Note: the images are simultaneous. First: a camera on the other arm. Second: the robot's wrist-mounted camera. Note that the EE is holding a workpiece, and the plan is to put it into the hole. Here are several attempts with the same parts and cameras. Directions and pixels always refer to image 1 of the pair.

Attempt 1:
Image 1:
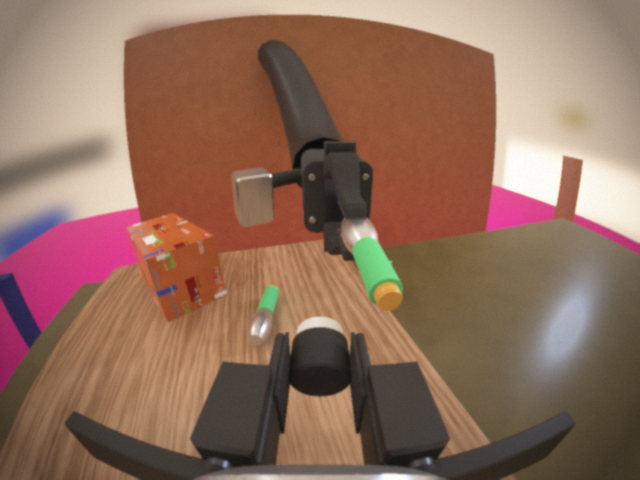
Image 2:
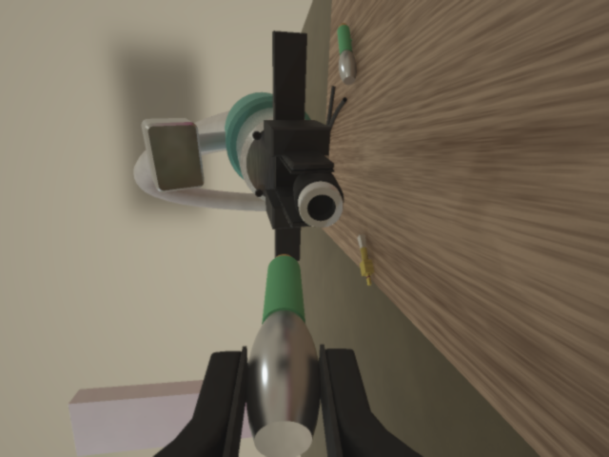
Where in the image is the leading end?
x=390, y=301
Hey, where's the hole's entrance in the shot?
x=320, y=332

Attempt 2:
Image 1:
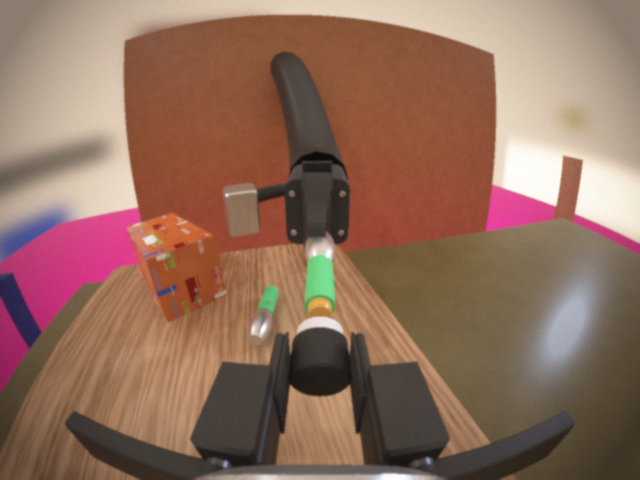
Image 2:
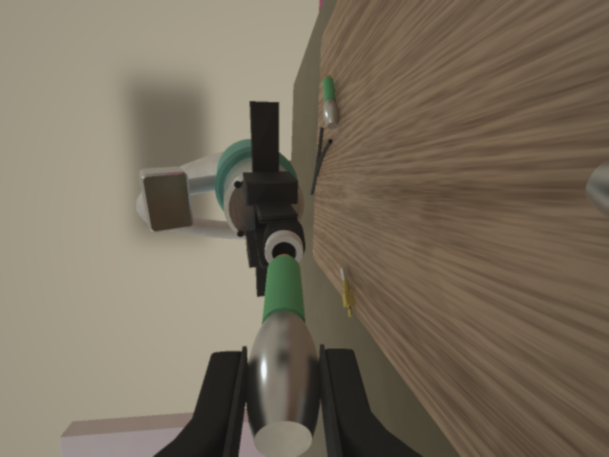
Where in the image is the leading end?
x=320, y=314
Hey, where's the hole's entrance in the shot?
x=320, y=332

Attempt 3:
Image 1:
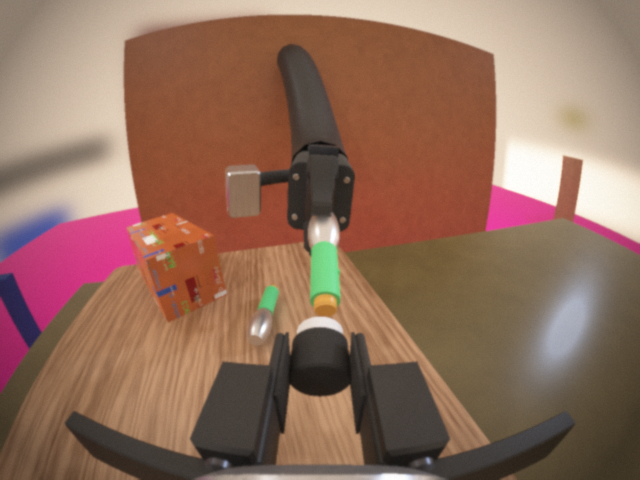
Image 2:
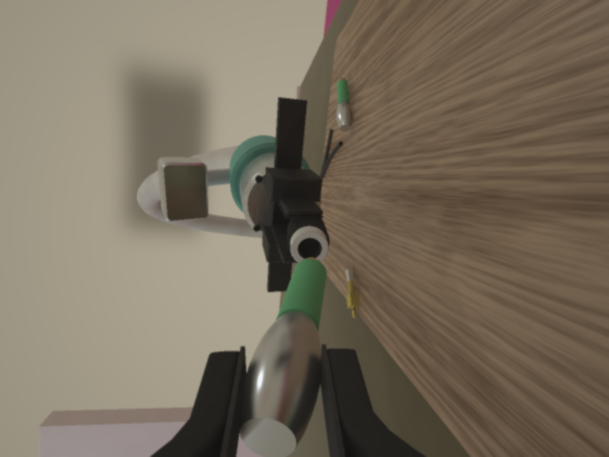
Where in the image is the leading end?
x=325, y=310
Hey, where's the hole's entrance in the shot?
x=320, y=332

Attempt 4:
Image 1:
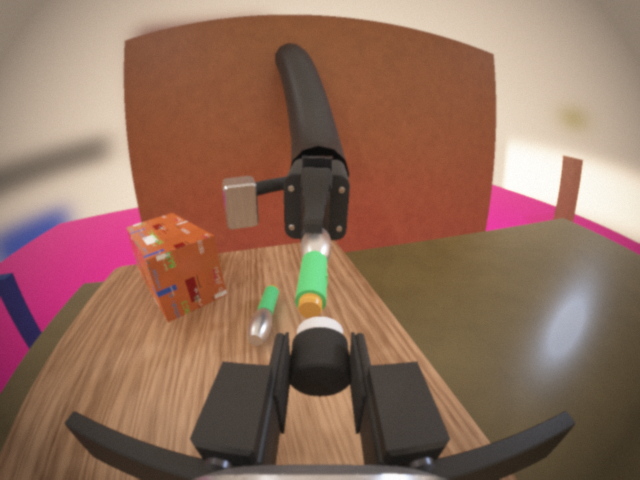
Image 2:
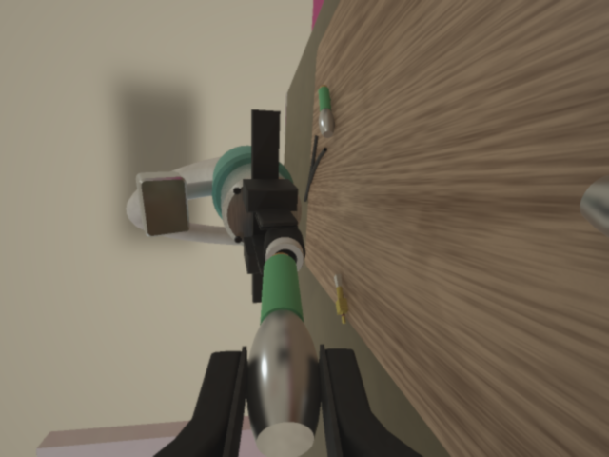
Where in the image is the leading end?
x=309, y=310
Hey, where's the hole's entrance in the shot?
x=320, y=332

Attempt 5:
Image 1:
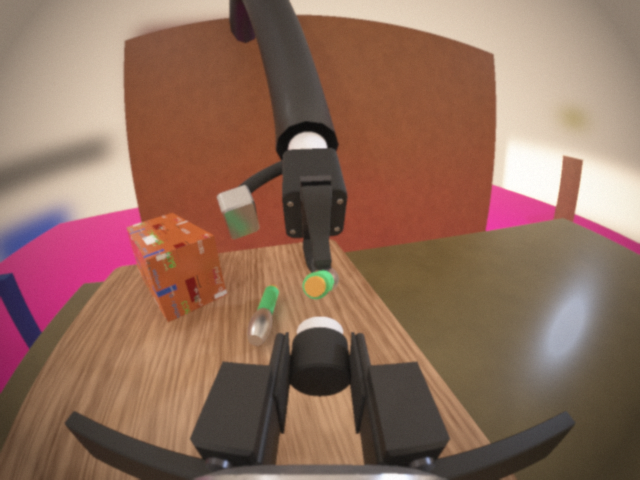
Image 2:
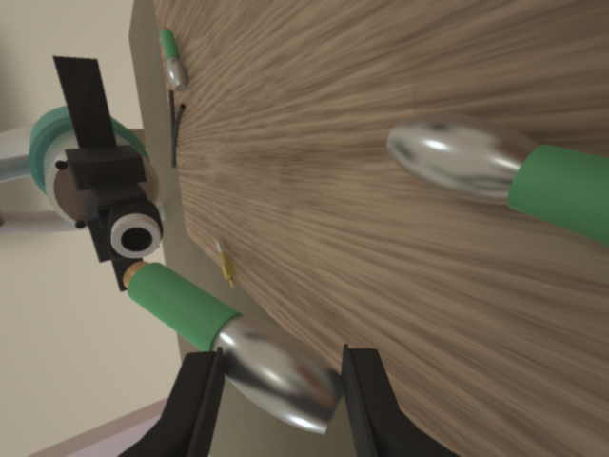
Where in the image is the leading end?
x=314, y=286
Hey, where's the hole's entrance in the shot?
x=320, y=332

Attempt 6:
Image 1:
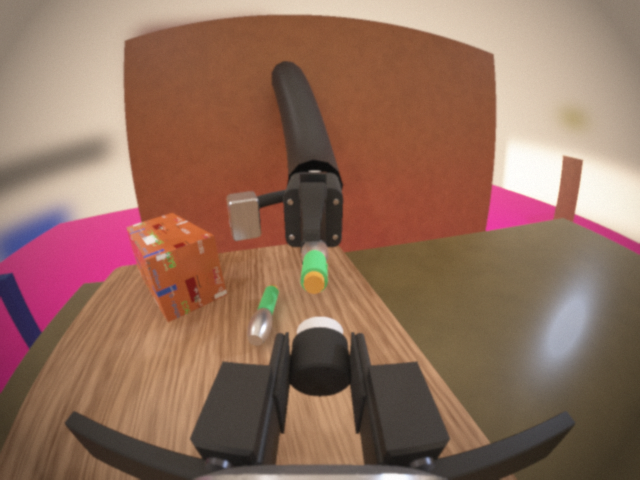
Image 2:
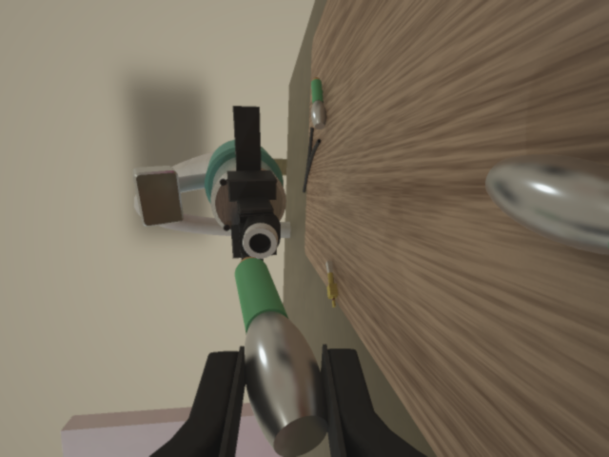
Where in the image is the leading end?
x=314, y=284
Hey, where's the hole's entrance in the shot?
x=320, y=332
